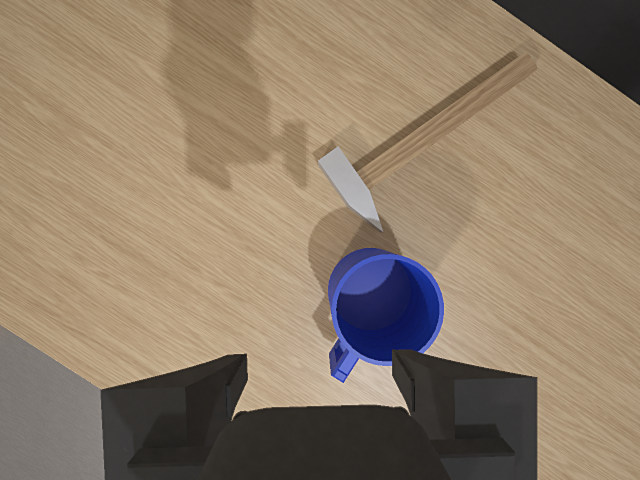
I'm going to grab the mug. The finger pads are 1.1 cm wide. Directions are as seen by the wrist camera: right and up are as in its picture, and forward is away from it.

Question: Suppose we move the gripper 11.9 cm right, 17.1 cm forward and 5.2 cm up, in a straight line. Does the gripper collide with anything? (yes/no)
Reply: yes

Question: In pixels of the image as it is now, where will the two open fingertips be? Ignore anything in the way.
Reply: (414, 240) and (477, 238)
